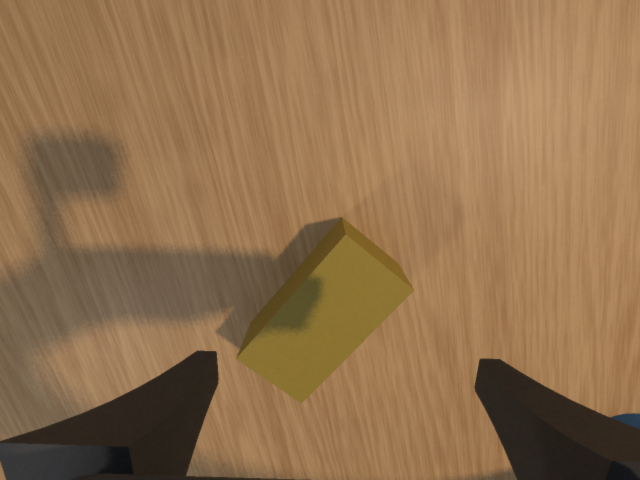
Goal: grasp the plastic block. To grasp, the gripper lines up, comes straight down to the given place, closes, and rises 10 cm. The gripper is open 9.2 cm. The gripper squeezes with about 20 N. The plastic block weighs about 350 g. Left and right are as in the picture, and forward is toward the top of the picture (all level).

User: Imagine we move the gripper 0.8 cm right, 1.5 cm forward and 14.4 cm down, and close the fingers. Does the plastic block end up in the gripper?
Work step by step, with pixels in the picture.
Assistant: Open fingertips: [284, 225] and [407, 228]
Their height above the table: 1.5 cm
Way in: clear.
The fingers overlap it by 3.6 cm from their tips.
They meet a corner or a slope.
That's too steep for friction to hold.
Answer: No
